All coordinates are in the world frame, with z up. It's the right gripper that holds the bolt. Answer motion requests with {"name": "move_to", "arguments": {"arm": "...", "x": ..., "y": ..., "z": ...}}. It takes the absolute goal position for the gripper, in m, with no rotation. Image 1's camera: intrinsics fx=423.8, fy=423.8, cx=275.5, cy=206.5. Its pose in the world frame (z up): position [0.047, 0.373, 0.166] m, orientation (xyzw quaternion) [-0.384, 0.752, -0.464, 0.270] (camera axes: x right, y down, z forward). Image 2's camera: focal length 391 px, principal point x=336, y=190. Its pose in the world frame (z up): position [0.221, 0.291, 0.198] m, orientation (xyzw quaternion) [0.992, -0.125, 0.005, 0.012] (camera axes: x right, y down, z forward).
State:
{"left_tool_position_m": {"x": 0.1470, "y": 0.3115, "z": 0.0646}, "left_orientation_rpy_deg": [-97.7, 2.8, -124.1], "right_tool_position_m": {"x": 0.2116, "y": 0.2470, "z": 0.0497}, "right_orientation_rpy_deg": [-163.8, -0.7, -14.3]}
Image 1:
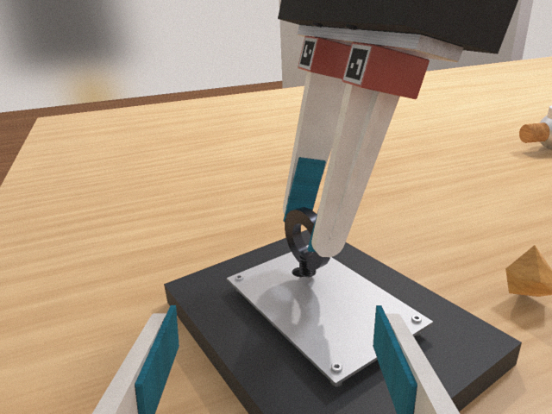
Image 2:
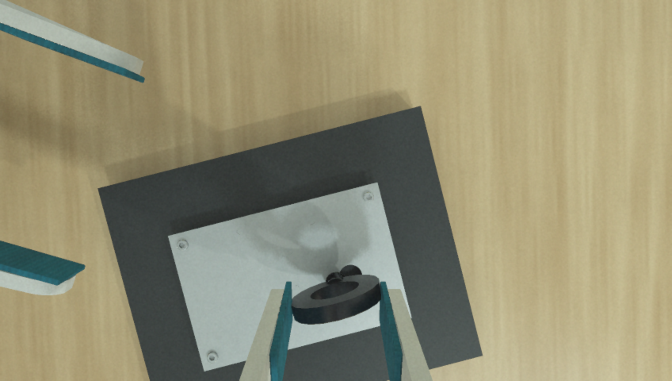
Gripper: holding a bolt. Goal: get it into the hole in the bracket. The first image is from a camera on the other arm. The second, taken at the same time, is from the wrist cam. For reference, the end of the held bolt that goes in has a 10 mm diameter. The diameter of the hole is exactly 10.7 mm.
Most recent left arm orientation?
[-97.7, 2.8, -124.1]
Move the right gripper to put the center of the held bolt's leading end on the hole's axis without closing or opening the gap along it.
{"name": "move_to", "arguments": {"arm": "right", "x": 0.2183, "y": 0.2473, "z": 0.0497}}
